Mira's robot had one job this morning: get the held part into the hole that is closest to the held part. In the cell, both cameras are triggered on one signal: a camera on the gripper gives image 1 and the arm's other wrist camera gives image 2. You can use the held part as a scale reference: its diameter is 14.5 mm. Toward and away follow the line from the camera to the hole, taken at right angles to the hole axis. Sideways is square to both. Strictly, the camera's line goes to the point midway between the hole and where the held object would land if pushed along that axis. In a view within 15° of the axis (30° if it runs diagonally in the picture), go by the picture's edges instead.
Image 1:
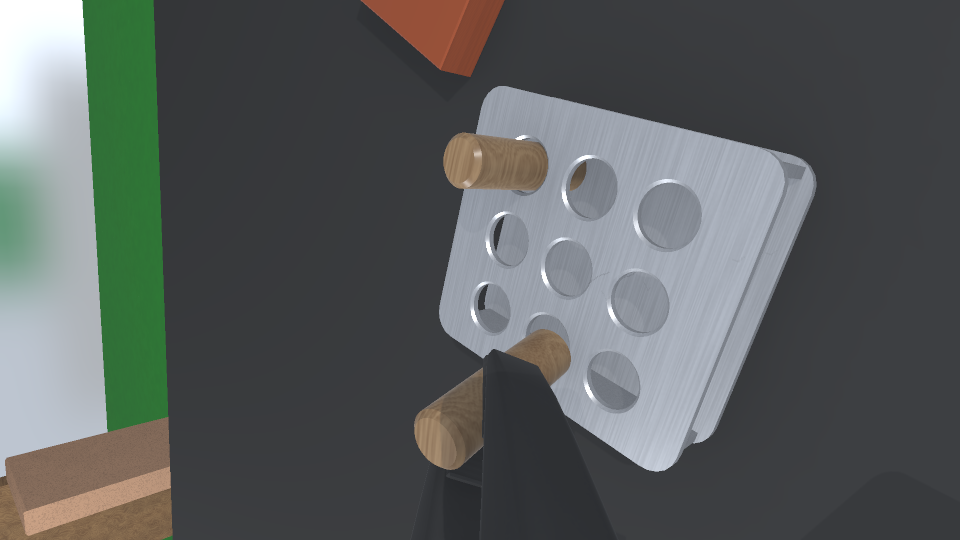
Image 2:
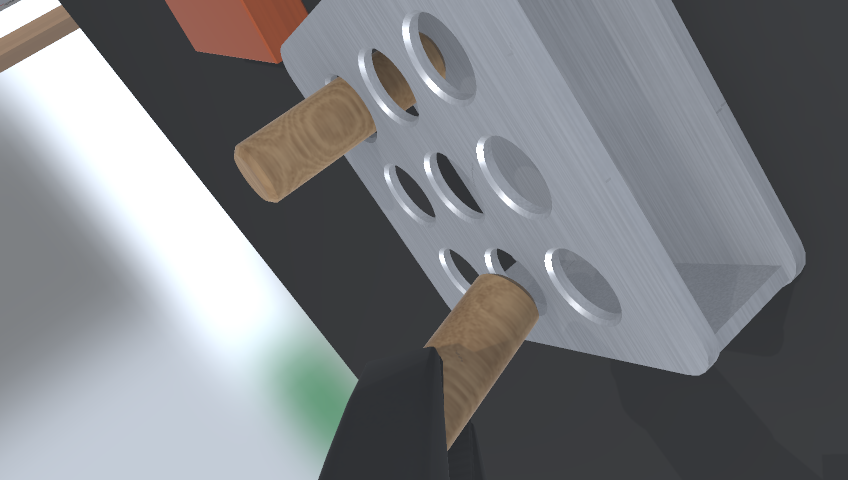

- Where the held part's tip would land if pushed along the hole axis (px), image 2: (527, 280)
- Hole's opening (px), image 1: (544, 341)
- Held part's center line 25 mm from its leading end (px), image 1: (501, 390)
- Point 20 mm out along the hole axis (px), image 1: (499, 355)
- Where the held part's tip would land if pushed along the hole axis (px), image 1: (560, 348)
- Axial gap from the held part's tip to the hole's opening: 0.48 cm
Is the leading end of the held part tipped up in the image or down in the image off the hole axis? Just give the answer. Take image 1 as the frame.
Up
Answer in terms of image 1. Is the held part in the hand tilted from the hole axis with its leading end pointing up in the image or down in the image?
Up
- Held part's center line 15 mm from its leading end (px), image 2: (468, 352)
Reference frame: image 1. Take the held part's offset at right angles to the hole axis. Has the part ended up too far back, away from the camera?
No
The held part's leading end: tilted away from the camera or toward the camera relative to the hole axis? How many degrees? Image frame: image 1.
Away, 2°
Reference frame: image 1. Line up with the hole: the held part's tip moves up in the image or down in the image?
Up
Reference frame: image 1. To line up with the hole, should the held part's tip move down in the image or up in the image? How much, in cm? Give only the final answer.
Up, 0.31 cm
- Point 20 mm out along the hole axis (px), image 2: (444, 343)
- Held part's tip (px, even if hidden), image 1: (550, 351)
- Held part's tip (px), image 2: (510, 294)
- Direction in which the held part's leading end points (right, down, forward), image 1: [0.57, -0.28, 0.77]
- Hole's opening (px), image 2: (515, 282)
